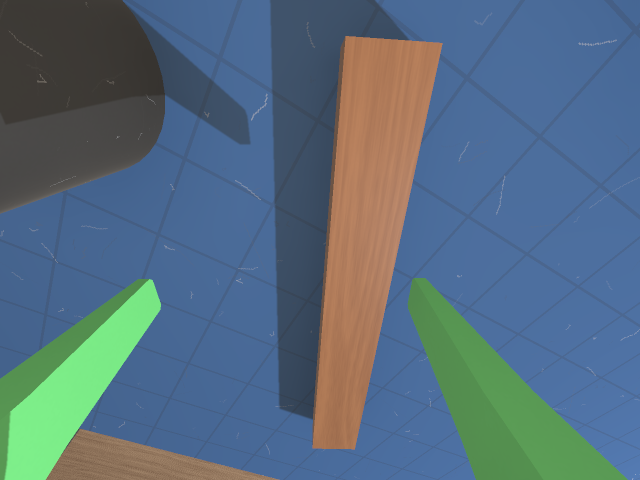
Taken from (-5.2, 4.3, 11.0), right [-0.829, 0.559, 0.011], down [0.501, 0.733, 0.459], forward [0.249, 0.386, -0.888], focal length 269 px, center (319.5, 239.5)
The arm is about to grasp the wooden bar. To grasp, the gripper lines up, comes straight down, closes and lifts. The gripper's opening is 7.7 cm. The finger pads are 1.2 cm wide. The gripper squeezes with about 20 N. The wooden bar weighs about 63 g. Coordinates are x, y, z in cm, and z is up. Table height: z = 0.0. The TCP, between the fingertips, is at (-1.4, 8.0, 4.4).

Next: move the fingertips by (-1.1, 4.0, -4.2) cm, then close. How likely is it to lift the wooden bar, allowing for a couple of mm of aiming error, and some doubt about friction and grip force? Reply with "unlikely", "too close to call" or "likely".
likely

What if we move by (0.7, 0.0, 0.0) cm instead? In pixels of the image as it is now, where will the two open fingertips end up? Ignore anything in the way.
(141, 303) and (389, 301)

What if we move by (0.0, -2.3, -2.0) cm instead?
(132, 209) and (362, 209)

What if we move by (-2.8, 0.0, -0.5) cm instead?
(229, 239) and (490, 238)

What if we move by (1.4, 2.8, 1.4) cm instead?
(174, 399) and (420, 396)

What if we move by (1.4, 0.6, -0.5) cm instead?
(149, 313) and (375, 312)

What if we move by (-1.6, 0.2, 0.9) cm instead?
(185, 293) and (477, 292)
